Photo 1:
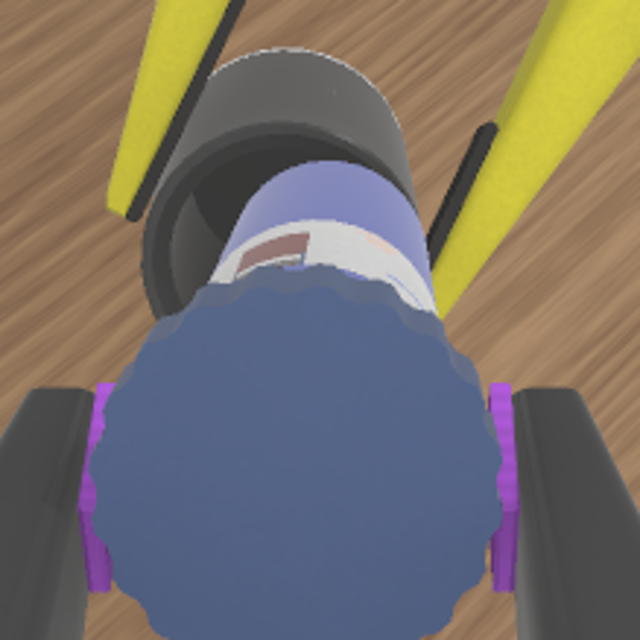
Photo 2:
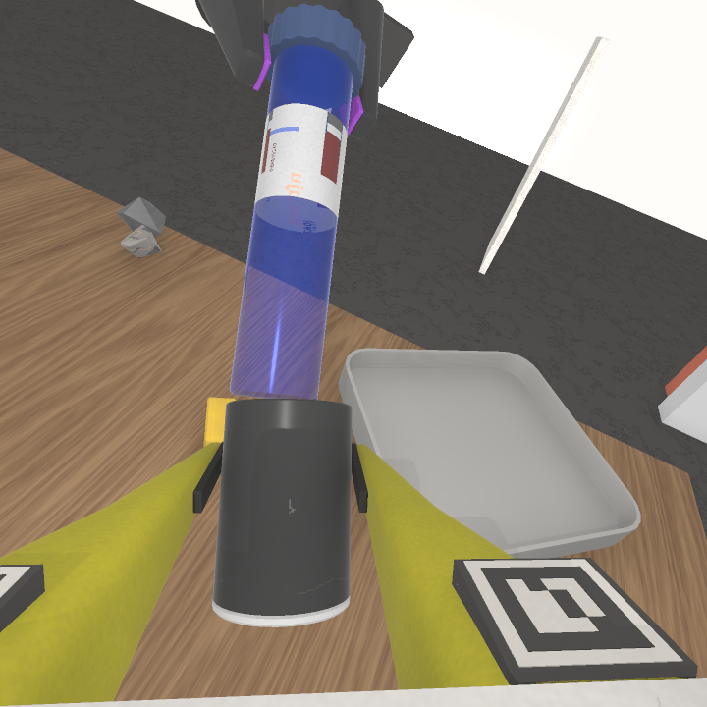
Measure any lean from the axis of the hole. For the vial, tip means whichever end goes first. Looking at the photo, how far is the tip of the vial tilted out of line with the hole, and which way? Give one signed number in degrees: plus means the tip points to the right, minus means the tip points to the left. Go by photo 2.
-4°

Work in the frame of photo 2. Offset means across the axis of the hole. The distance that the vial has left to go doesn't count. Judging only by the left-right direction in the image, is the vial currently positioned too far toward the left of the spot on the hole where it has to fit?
Yes

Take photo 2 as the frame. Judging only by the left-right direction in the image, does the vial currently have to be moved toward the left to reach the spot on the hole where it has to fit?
No

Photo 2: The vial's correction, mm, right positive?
4.5 mm

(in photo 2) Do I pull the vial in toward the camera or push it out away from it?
Push it out away from the camera, 3.1 mm.

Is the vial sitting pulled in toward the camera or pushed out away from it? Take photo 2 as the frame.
Pulled in toward the camera, 3.1 mm.

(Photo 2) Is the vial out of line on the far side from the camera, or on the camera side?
On the camera side, 3.1 mm.

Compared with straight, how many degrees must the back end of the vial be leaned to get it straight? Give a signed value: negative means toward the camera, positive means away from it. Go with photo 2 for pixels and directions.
+5°

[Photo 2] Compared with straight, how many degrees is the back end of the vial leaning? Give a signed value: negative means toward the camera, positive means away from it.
-5°
